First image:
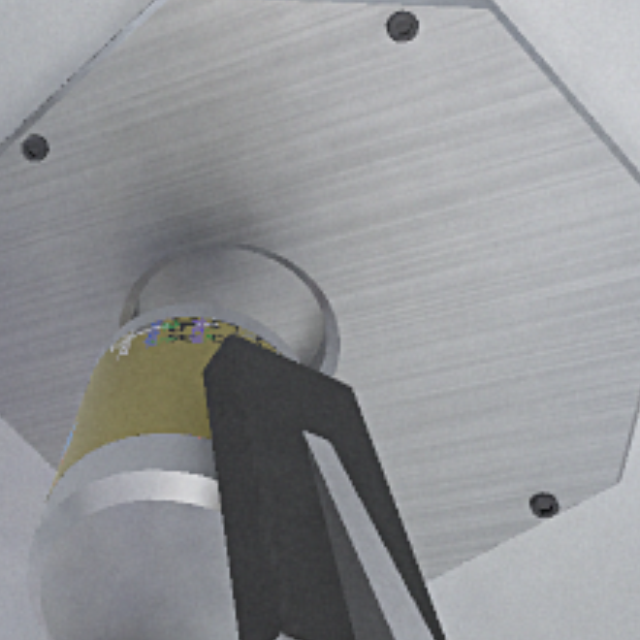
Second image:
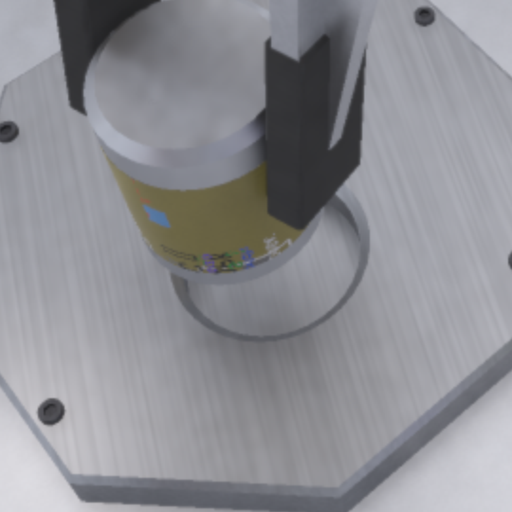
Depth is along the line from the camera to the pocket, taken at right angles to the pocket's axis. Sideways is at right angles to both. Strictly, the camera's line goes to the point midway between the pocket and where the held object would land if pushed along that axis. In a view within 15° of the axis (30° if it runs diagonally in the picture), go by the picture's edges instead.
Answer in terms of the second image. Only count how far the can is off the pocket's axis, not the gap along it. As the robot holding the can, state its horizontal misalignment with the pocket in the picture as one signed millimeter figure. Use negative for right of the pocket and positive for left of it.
+4.0 mm
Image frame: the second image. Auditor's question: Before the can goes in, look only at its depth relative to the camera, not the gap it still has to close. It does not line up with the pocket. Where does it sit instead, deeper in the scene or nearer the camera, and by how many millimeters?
Nearer the camera, 1.5 mm
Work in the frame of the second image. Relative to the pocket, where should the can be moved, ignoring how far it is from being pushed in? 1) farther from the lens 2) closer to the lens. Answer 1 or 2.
1
